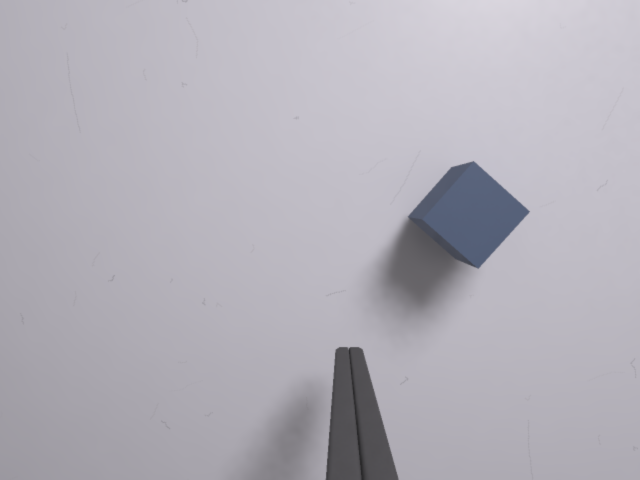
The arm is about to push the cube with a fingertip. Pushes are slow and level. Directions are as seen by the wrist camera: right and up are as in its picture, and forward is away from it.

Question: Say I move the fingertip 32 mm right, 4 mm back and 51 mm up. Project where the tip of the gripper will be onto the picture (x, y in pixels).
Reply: (432, 220)

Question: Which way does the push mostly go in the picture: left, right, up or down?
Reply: up

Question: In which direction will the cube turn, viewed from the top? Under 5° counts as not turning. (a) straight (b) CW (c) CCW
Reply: b

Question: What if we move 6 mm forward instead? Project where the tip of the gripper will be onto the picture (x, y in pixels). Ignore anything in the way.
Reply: (347, 348)

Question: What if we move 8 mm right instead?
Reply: (368, 351)
